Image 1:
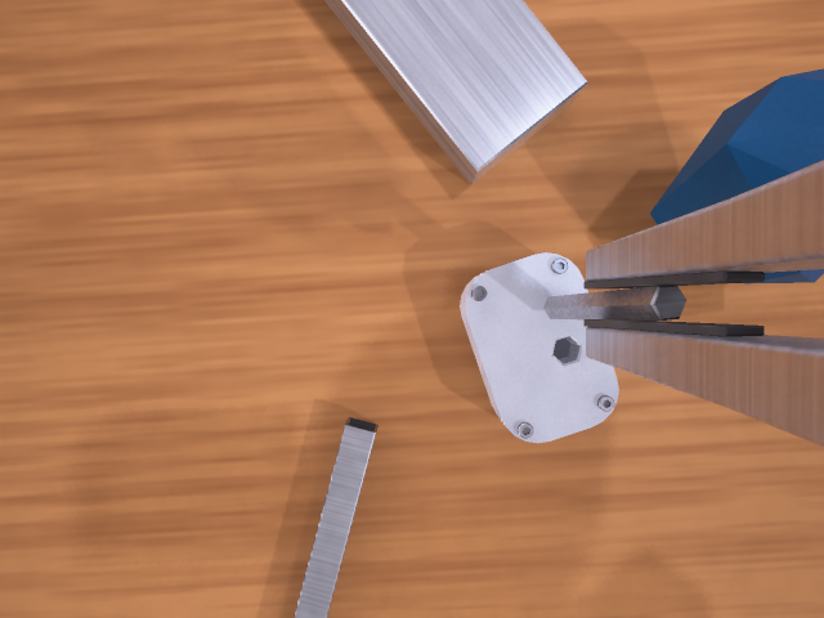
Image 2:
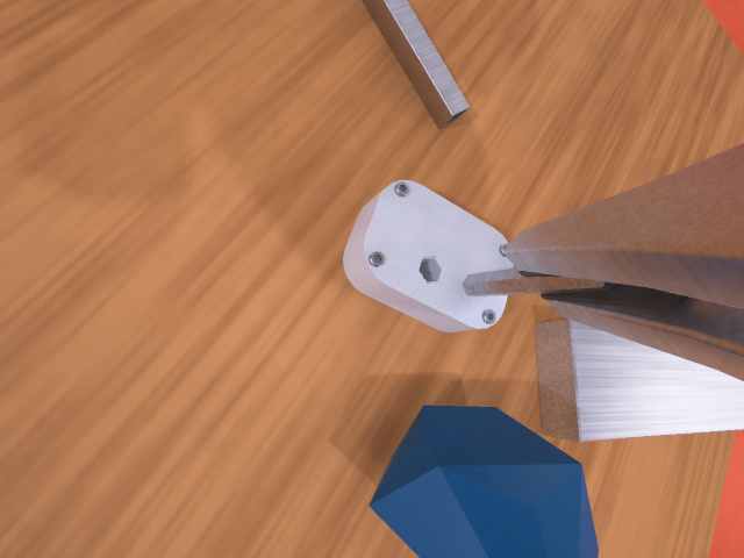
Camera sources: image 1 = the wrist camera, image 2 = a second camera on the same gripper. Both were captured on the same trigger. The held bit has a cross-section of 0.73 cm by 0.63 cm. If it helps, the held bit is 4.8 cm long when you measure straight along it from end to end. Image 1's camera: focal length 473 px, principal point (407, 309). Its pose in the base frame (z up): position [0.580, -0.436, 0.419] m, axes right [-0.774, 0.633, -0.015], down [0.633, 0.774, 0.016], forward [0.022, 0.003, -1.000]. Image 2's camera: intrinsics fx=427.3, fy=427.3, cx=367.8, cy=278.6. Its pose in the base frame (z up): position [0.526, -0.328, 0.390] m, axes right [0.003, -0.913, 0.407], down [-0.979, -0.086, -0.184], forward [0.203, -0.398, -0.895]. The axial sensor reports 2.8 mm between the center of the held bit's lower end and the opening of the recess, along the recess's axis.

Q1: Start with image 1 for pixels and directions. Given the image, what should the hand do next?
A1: Swing the held bit's tail end 3 degrees toward the bottom of the picture and 7 degrees to the near side, pivoting on its leading end. Roll it 13 degrees counterclockwise, as seen from its tail end. Shift the held bit 11.4 mm toward the bottom of the picture and 6.6 mm to the far side. Then guide it straight in.
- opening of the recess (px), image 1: (567, 350)
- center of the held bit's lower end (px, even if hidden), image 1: (554, 307)
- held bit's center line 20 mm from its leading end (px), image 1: (590, 305)
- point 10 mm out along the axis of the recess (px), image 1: (579, 354)
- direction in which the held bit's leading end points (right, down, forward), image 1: [-0.12, 0.01, 0.99]
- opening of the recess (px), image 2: (431, 269)
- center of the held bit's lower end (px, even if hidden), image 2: (471, 285)
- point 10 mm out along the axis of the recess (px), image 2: (450, 262)
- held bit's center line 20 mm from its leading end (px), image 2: (515, 281)
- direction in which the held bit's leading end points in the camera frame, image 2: [-0.35, 0.07, 0.94]
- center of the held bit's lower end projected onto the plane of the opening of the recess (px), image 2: (465, 287)
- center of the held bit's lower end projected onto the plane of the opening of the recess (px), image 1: (552, 307)
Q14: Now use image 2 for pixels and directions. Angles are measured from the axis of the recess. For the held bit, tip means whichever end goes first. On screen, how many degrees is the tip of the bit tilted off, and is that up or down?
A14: 5°, up
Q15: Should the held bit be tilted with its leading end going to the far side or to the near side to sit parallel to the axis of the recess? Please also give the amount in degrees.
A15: 6 degrees to the near side
